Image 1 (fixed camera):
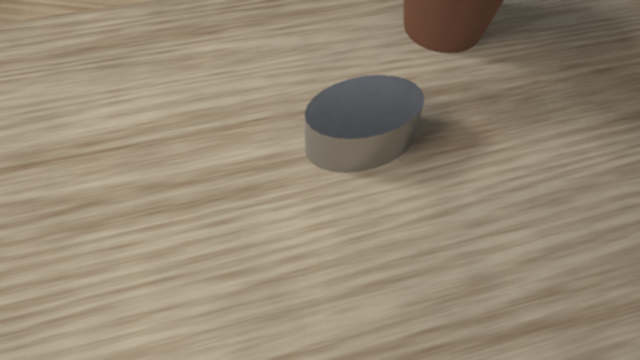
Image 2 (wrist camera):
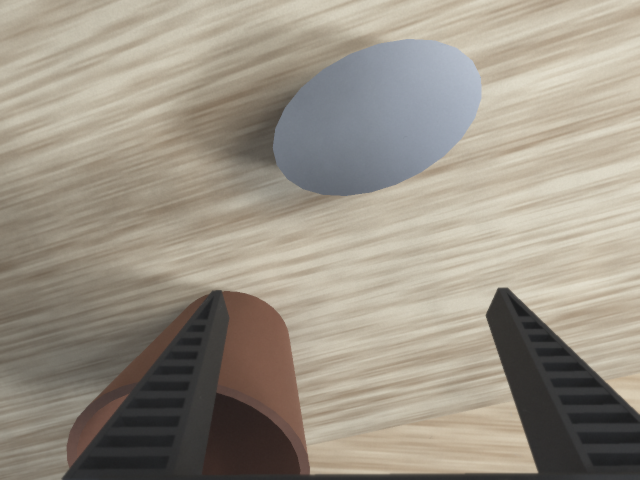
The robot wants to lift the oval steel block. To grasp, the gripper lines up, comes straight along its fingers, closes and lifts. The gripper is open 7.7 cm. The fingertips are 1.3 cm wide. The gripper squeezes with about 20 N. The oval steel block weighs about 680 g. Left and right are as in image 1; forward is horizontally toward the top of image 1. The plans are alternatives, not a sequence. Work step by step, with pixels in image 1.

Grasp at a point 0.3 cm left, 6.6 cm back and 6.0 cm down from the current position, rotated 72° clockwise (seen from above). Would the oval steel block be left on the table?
Open fingertips: [353, 106] and [398, 206]
Their height above the table: 1.4 cm
Way in: a finger hits the oval steel block at [375, 82].
Answer: Yes.

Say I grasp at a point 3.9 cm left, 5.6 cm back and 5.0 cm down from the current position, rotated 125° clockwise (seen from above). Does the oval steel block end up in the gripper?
Open fingertips: [271, 171] and [350, 90]
Their height above the table: 2.4 cm
Way in: a finger hits the oval steel block at [364, 88].
Answer: No.

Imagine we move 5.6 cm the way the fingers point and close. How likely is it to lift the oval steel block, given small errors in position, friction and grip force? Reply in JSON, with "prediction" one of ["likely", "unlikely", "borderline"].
Open fingertips: [314, 85] and [436, 88]
Their height above the table: 2.2 cm
Way in: clear.
The fingers overlap it by 1.0 cm from their tips.
They meet a corner or a slope.
That's too steep for friction to hold.
Answer: {"prediction": "unlikely"}

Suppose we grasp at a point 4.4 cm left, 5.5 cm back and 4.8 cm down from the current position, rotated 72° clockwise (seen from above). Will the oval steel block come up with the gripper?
Open fingertips: [288, 78] and [325, 176]
Their height above the table: 2.7 cm
Way in: clear.
The fingers overlap it by 0.8 cm from their tips.
They meet a corner or a slope.
That's too steep for friction to hold.
Answer: No

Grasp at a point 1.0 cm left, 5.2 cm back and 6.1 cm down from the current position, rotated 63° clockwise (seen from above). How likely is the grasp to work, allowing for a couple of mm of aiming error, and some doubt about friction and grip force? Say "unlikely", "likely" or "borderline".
Open fingertips: [332, 93] and [394, 182]
Their height above the table: 1.4 cm
Way in: clear.
The fingers overlap it by 2.2 cm from their tips.
Width at the pads: 4.6 cm
Once gripped, the pads press on it head-on.
Weight: about 680 g
Center of mass: [362, 123]
The pads can hold that.
Answer: likely

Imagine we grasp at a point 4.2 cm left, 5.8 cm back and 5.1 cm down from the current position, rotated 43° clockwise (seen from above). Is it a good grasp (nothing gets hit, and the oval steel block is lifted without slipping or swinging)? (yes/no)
Open fingertips: [263, 97] and [357, 169]
Their height above the table: 2.3 cm
Way in: clear.
The fingers overlap it by 1.2 cm from their tips.
They meet a corner or a slope.
That's too steep for friction to hold.
Answer: no
